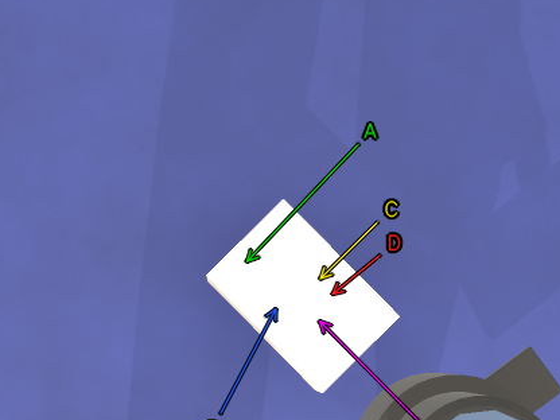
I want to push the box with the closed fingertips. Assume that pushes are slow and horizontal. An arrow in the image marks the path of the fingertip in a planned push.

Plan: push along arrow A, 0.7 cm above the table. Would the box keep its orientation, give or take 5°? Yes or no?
No
